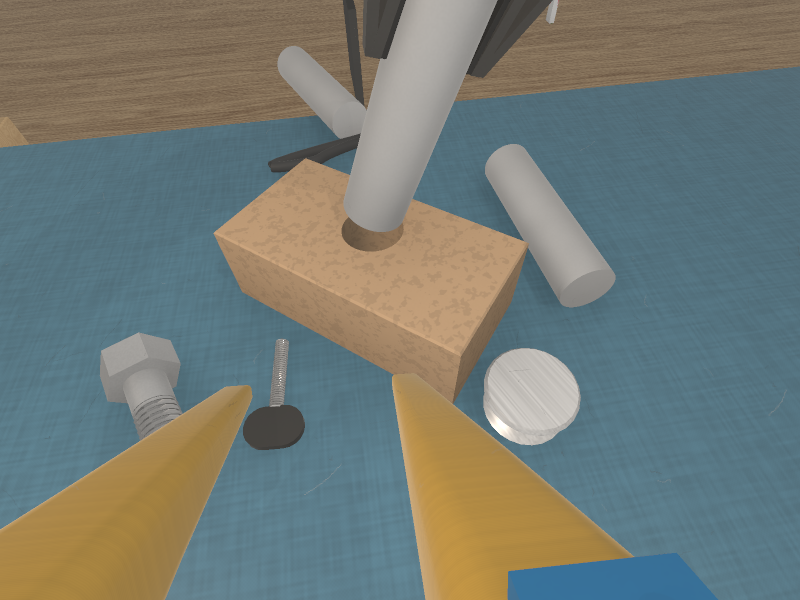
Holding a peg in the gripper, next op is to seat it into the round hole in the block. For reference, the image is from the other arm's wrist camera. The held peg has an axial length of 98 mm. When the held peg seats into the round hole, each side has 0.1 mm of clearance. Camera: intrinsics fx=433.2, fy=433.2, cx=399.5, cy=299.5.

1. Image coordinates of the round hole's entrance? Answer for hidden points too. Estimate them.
[372, 229]
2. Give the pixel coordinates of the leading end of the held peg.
[374, 208]
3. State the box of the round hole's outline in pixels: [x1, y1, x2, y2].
[341, 208, 403, 251]
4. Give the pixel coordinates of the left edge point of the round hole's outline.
[341, 231]
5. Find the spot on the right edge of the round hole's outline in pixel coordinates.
[403, 226]
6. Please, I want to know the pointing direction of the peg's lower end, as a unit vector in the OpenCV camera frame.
[-0.29, 0.54, 0.79]
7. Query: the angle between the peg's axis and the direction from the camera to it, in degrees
48
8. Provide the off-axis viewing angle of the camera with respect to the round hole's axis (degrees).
47
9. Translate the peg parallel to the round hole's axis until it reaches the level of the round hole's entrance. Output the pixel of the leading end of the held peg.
[375, 220]
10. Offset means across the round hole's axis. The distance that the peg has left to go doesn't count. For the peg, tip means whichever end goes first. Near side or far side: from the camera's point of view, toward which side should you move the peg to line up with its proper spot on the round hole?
Near side
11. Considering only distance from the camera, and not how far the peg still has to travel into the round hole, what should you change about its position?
Move it closer to the camera
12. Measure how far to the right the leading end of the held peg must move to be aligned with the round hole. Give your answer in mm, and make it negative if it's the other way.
-1.5
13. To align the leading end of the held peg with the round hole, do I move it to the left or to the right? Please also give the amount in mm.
1.5 mm left
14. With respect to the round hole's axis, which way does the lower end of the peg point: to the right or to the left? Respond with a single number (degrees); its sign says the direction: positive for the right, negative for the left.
-18
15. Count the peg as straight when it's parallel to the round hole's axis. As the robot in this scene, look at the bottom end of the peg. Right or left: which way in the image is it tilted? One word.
left
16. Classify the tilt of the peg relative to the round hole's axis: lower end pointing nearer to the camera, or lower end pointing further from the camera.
Further
